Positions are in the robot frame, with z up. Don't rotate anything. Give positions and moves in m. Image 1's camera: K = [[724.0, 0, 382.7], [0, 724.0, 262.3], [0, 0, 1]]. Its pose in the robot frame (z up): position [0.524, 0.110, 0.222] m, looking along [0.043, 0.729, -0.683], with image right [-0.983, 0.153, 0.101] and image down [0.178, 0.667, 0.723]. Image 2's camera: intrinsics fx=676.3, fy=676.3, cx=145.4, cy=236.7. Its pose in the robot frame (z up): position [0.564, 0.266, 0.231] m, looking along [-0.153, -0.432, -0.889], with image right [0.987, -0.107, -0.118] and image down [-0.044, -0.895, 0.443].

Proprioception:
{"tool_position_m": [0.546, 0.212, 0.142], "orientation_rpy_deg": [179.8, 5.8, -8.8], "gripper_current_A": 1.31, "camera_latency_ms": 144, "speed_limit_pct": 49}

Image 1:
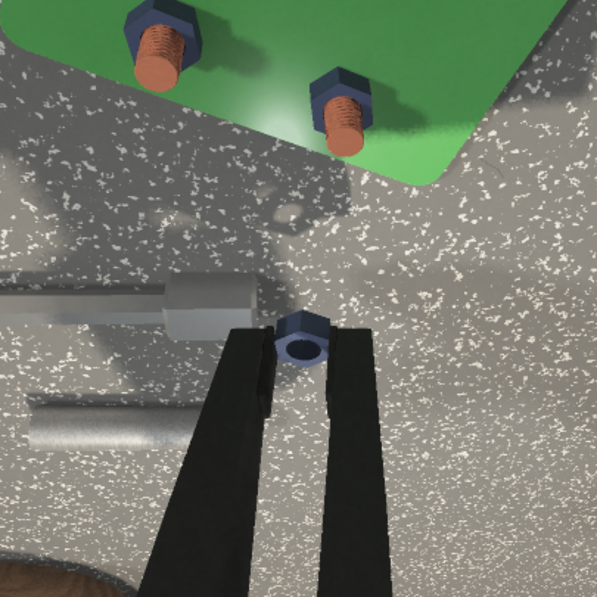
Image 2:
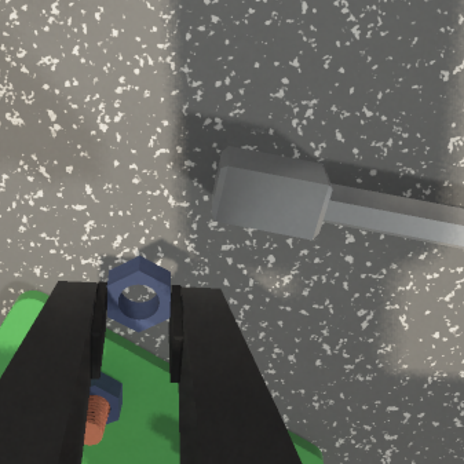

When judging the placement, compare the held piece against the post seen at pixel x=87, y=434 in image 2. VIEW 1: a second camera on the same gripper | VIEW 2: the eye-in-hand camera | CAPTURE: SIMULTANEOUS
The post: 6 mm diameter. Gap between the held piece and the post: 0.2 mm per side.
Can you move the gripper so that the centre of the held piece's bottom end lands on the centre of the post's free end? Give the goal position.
[0.531, 0.176, 0.137]
